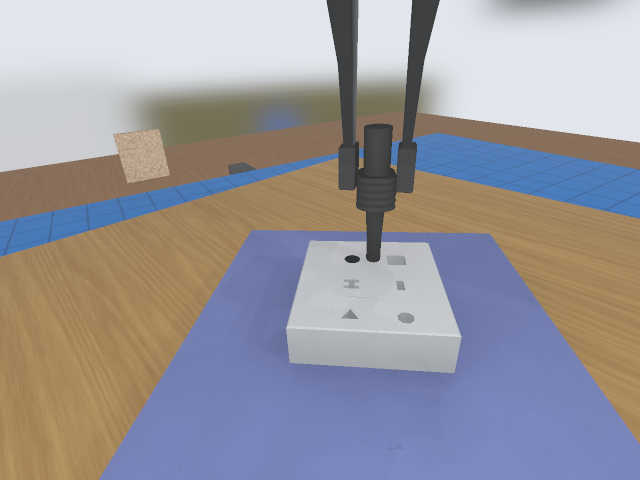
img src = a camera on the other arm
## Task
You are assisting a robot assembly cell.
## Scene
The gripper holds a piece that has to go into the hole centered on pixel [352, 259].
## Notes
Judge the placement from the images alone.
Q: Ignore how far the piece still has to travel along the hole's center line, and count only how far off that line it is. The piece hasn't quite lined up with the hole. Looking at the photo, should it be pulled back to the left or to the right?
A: It should be pulled back to the left.

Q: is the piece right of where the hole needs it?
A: yes
